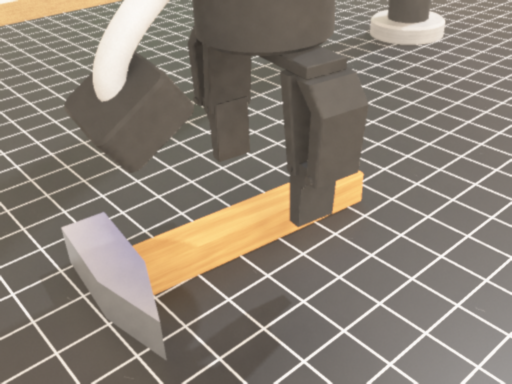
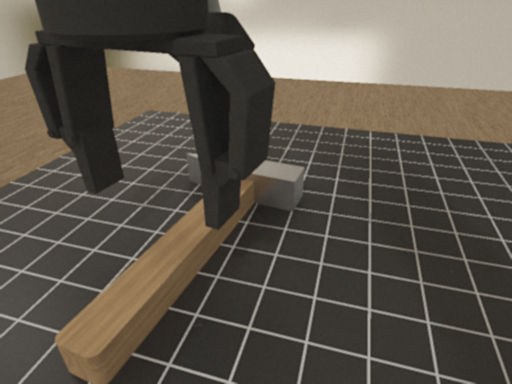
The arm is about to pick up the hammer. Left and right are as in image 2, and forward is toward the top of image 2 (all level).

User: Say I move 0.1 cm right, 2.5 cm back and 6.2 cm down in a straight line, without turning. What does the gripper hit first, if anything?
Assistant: The table
